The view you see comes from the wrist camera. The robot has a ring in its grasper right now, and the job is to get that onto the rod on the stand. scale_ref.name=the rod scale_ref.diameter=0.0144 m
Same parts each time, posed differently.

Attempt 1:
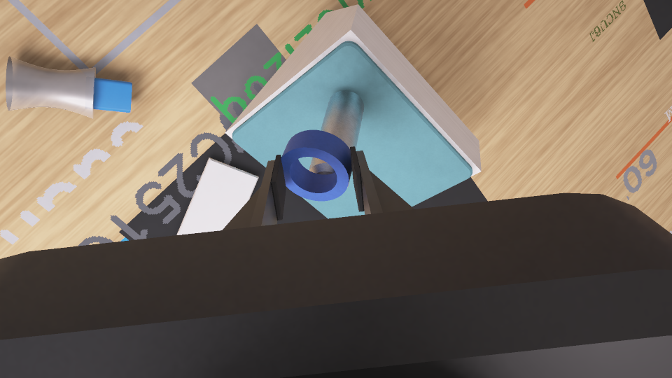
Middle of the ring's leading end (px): (319, 157)

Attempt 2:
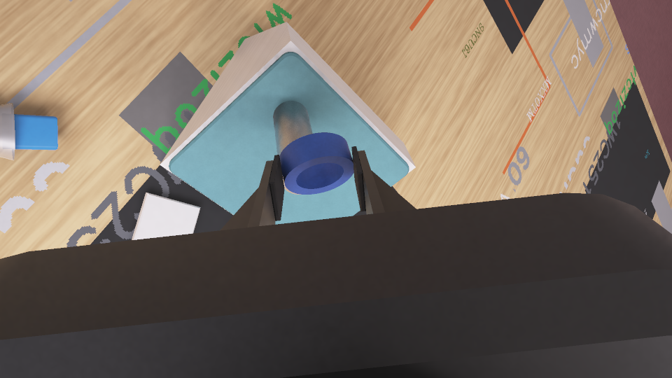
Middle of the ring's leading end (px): (313, 152)

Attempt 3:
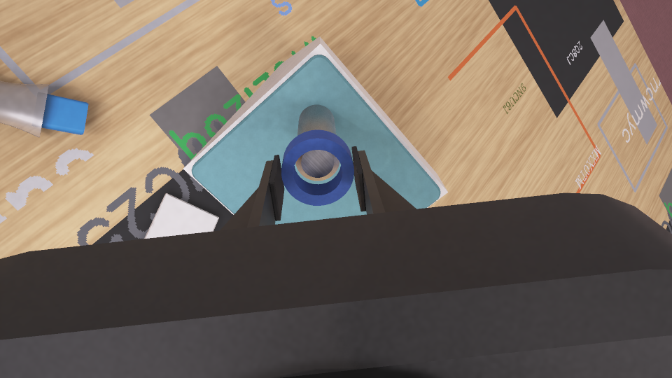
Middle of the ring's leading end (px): (317, 162)

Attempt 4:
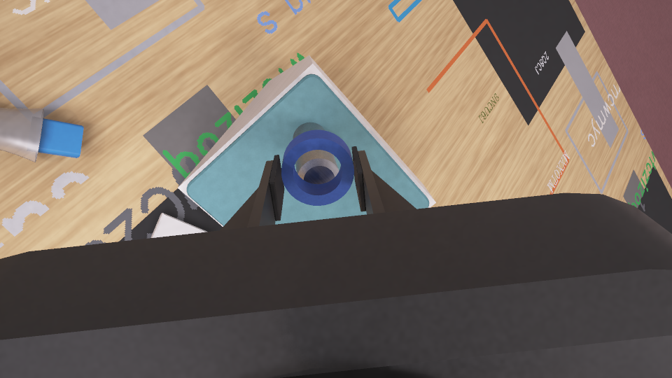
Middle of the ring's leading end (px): (317, 162)

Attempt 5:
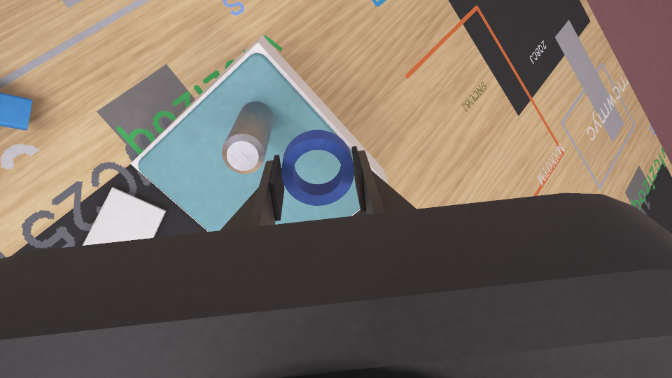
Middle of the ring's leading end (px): (317, 162)

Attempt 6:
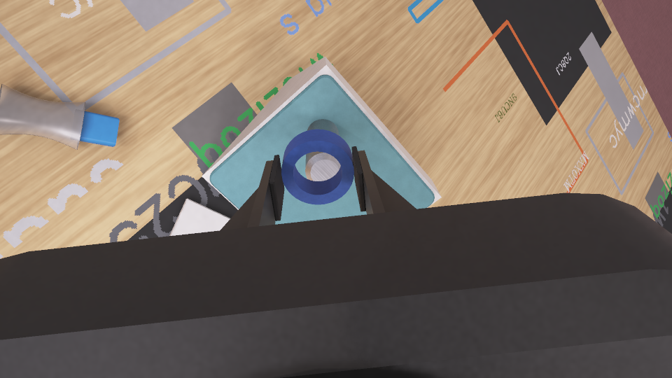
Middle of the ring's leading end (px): (318, 160)

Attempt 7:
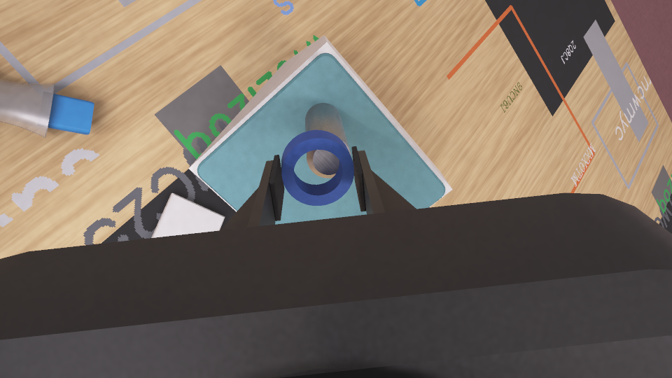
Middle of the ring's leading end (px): (316, 163)

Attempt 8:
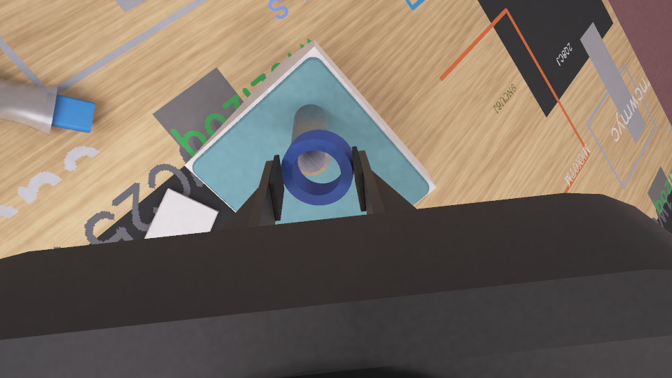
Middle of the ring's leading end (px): (320, 162)
